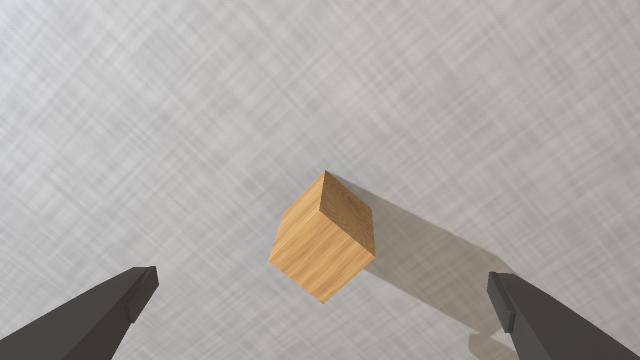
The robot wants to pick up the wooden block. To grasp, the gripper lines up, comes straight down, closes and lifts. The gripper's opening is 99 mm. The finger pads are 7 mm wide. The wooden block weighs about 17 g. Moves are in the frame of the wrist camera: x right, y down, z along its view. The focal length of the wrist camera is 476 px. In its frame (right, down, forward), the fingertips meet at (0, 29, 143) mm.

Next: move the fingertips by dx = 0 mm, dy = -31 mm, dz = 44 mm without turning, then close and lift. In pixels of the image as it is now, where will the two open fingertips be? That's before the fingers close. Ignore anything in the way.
(194, 176) and (447, 177)

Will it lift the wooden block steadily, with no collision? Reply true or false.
false
